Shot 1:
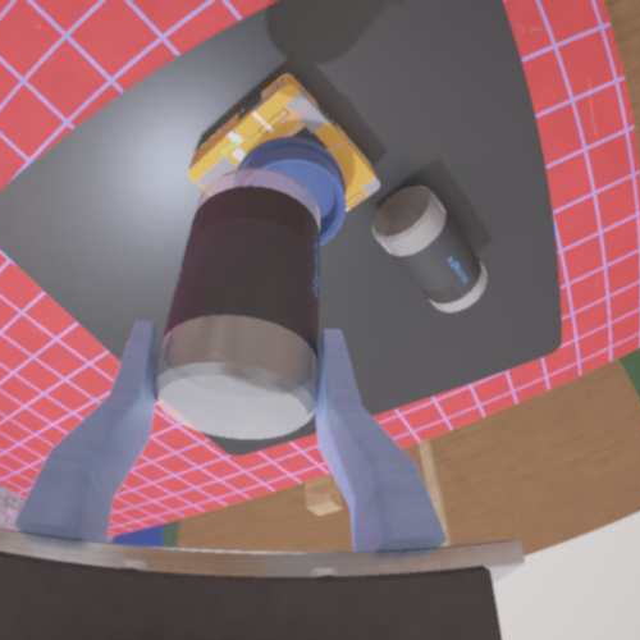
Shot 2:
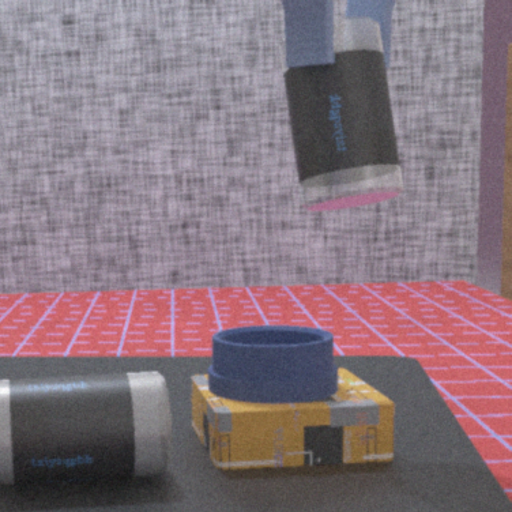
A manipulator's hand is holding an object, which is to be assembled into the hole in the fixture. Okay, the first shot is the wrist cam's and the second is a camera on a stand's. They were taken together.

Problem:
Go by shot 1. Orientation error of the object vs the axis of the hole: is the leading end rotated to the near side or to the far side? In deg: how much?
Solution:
Near side, 11.2°

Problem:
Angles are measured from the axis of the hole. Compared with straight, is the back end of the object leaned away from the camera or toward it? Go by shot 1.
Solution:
Away from the camera

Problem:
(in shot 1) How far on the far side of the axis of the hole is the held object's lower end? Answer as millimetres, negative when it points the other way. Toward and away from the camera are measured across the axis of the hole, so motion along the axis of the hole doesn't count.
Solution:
-32

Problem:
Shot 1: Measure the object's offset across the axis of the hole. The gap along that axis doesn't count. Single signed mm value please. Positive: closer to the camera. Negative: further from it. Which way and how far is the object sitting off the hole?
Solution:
32

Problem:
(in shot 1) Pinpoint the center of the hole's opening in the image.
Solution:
[291, 209]

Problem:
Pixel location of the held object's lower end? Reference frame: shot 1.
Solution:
[258, 213]

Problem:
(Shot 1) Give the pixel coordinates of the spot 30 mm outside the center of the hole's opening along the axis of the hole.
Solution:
[296, 243]

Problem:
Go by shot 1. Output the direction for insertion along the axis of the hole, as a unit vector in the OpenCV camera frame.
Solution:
[0.02, -0.75, 0.66]

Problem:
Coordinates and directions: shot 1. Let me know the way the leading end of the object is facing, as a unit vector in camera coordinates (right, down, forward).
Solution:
[0.11, -0.87, 0.49]

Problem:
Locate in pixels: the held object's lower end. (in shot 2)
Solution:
[352, 201]

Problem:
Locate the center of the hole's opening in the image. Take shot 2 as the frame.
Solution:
[272, 334]

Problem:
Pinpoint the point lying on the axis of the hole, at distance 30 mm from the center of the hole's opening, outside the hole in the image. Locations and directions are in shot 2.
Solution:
[271, 267]

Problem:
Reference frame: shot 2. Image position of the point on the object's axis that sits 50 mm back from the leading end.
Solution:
[335, 86]

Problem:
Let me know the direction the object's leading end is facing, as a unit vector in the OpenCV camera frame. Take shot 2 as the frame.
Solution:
[0.13, 0.99, -0.04]

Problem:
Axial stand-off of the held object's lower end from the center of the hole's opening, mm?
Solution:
58 mm

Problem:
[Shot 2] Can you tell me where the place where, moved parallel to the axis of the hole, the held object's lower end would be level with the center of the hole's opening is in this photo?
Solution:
[352, 334]

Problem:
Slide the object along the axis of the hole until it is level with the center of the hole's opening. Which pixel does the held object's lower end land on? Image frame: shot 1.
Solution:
[257, 151]
